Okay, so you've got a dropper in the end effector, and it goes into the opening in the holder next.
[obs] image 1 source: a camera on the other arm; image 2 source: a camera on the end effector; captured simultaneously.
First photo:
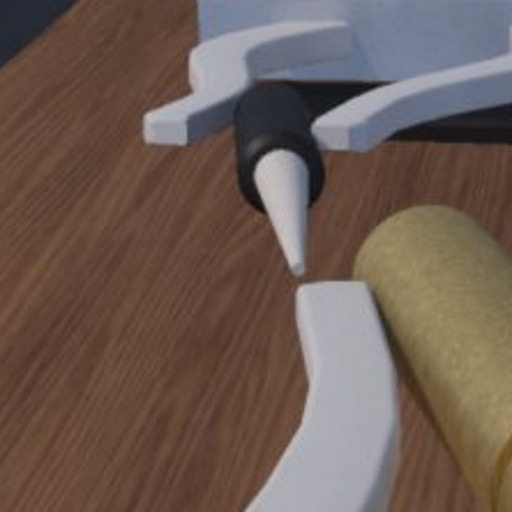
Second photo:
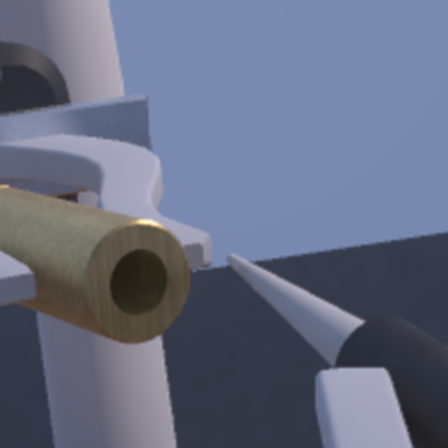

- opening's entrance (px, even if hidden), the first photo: (423, 275)
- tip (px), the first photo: (298, 269)
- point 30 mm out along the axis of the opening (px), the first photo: (344, 172)
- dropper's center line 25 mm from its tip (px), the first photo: (286, 204)
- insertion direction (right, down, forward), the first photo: [0.15, 0.17, -0.97]
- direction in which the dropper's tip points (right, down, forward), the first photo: [-0.03, 0.07, -1.00]
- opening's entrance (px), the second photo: (139, 282)
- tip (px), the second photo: (231, 258)
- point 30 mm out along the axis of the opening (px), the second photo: (278, 325)
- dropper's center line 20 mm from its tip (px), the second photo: (300, 308)
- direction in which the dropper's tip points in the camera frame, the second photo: [-0.35, -0.09, 0.93]
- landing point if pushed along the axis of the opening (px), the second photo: (223, 256)
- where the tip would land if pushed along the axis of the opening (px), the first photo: (303, 277)
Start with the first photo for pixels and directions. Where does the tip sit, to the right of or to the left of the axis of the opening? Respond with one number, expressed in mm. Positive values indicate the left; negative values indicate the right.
12
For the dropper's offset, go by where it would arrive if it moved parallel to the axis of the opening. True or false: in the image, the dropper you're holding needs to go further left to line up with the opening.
False
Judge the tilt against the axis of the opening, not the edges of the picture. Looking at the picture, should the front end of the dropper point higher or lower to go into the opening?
lower
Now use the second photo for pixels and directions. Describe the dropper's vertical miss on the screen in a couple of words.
Too far up
